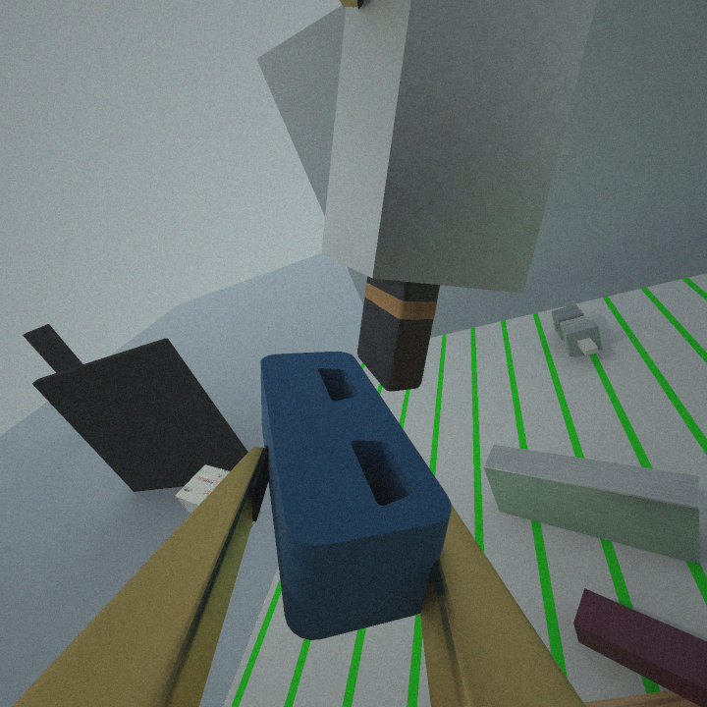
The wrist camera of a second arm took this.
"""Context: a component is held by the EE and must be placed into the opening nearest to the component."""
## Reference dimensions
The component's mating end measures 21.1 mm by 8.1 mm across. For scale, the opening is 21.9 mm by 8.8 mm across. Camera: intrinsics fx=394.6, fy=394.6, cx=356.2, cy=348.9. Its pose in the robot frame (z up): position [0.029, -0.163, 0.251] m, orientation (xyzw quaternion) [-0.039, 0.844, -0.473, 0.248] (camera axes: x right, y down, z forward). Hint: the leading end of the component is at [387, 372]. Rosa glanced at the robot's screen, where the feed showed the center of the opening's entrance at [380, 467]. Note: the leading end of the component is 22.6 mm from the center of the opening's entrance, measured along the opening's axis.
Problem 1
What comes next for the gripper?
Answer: Swing the component's back end 2.4° left and 6.4° toward the camera, pivoting on its tip. Move the component 1.0 mm right and 2.4 mm toward the camera. Then guide it straight in.
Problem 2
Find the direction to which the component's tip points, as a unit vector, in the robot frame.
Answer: [0.40, 0.34, -0.85]
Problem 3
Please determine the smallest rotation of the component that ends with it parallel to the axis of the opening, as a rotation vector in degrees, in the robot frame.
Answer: [-6, 1, -2]
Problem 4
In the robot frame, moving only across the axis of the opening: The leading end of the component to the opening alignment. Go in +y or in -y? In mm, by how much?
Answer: +y, 2.2 mm
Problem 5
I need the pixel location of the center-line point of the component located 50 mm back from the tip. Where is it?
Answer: [431, 101]
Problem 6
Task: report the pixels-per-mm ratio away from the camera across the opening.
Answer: 2.9
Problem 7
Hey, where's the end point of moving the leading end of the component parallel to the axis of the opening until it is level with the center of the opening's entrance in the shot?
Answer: [377, 460]
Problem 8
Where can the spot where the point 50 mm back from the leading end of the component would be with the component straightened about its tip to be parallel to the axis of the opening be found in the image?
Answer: [419, 91]
